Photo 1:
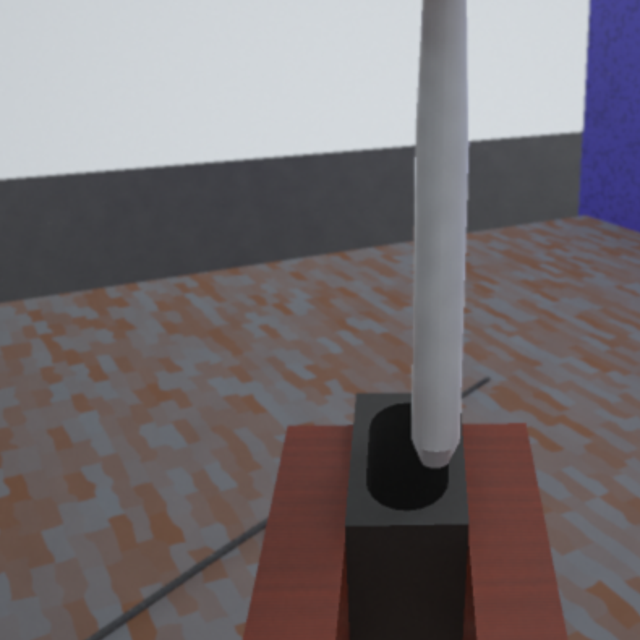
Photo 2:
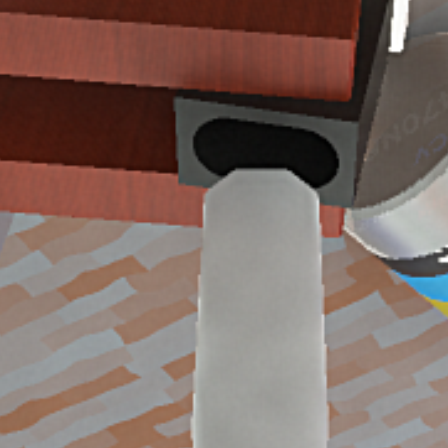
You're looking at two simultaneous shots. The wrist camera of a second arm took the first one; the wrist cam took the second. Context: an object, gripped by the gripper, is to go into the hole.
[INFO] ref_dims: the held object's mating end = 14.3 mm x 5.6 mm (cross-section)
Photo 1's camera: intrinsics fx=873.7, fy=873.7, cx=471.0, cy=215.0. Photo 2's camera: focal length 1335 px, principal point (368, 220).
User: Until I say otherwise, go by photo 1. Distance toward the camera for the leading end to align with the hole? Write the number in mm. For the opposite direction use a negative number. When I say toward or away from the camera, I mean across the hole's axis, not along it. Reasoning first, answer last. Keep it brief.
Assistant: Photo 1: leading end at (434, 447), hole at (407, 452)
Photo 2: leading end at (261, 179), hole at (265, 154)
Let g be the gap along the axis, d the offset away from photo 1's camera, and s the offset to the right in photo 1
s ≈ 3.3 mm
In photo 1 it looks 0.5 mm out along the axis: 0.72 g + 0.7 d - 0.01 s = 0.5
In photo 2 it looks 0.5 mm across the axis (right is positive): 0.98 d + 0.21 s = 0.5
Solving: g = 0.9 mm, d = -0.2 mm
Final answer: -0.2
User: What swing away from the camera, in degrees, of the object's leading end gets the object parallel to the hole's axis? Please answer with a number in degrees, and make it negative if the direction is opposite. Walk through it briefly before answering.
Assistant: If it were straight, the object would be seen about 46° from end-on
It's seen about 58° from end-on
Its rear end leans 58 - 46 = 12° away from the camera, so its leading end points toward the camera
Final answer: 12
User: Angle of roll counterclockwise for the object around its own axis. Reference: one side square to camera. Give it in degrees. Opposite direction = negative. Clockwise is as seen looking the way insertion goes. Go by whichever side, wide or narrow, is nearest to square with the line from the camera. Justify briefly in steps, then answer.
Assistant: Across its leading end, its midline runs from (421, 448) to (448, 447)
Square to the camera, that would run from (421, 447) to (448, 448)
So it's rolled about 2° counterclockwise
Final answer: 2
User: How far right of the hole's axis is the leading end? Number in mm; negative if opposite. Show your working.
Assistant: Leading end at (434, 447), hole at (407, 452)
Gap along the axis ≈ 1.0 mm
Pushed straight in, it lands at (434, 454)
Its miss has a component of 26.7 px right
Scale that way ≈ 8.0 px/mm
Offset = 26.7 / 8.0 = 3.3 mm
Final answer: 3.3
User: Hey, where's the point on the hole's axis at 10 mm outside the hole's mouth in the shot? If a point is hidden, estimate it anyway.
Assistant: (408, 390)
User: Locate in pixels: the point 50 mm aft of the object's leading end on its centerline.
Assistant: (442, 41)
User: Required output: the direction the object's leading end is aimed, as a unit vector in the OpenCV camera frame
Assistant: [-0.03, 0.95, 0.30]
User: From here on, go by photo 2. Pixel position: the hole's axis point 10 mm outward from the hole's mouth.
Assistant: (248, 207)
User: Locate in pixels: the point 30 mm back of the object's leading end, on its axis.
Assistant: (260, 359)
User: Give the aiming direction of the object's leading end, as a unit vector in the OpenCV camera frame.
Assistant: [-0.05, -0.68, 0.73]
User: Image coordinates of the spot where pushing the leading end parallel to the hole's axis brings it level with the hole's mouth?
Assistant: (263, 174)
